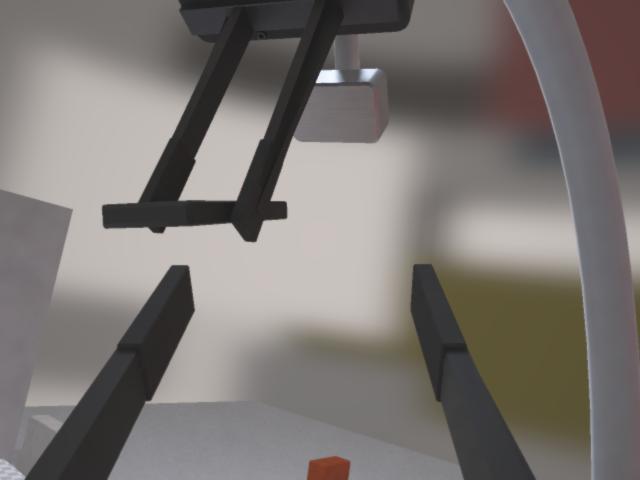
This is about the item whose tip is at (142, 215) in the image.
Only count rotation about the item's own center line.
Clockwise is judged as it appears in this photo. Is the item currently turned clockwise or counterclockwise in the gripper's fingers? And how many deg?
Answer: 6° counterclockwise
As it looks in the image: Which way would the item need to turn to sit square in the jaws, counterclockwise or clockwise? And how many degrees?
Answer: 6° clockwise
